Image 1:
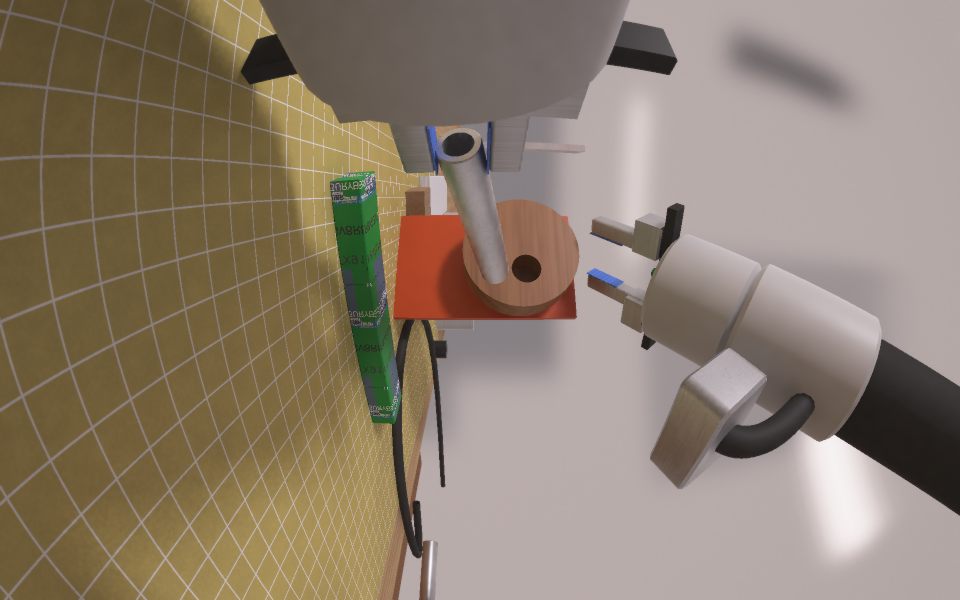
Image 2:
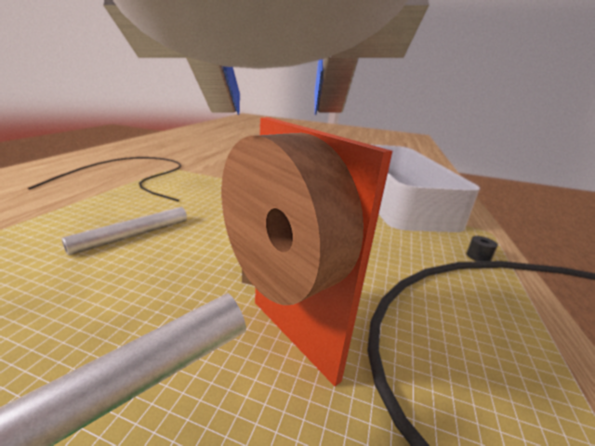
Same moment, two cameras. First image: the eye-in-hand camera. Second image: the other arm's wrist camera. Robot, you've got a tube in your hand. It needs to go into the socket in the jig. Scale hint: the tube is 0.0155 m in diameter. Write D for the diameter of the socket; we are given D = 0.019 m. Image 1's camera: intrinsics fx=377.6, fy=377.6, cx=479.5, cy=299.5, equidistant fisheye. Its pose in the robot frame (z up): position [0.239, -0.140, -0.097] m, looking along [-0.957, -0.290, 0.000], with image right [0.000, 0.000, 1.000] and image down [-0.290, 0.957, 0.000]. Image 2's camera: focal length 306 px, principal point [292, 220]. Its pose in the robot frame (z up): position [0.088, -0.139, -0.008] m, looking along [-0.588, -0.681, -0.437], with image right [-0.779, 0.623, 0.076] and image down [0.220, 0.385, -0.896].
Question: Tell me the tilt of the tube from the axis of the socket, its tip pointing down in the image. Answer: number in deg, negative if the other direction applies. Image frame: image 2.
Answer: -5
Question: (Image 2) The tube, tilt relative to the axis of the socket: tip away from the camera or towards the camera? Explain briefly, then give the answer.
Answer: If it were straight, the tube would be seen about 69° from end-on
It's seen about 77° from end-on
Its back end leans 77 - 69 = 8° away from the camera, so its tip points towards the camera
Answer: towards
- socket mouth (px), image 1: [526, 268]
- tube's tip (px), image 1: [495, 270]
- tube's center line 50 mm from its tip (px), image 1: [482, 225]
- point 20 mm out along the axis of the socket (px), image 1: [530, 255]
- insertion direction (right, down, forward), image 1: [0.00, 0.29, 0.96]
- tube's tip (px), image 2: [235, 312]
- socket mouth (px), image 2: [278, 230]
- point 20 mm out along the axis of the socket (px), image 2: [235, 243]
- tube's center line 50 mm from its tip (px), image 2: [79, 397]
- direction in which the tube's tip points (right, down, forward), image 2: [0.80, -0.34, 0.49]
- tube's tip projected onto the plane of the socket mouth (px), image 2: [293, 287]
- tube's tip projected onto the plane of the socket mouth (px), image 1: [493, 286]
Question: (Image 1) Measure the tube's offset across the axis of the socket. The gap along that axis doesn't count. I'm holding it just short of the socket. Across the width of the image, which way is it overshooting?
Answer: To the left.
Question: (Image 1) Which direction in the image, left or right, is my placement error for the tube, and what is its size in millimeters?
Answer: Left, 17.8 mm
